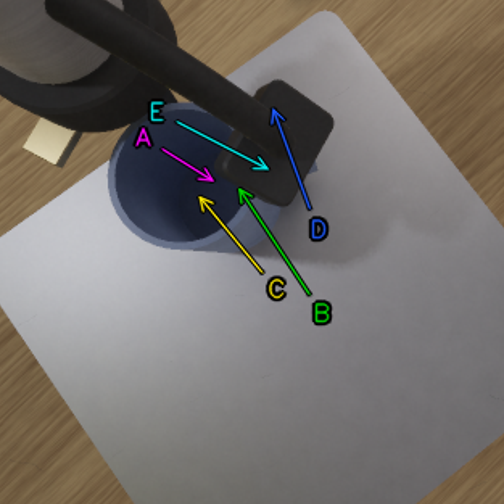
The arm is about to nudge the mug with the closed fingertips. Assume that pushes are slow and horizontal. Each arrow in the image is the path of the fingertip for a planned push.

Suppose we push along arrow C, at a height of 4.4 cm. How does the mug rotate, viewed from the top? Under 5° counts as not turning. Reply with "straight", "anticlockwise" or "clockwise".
clockwise
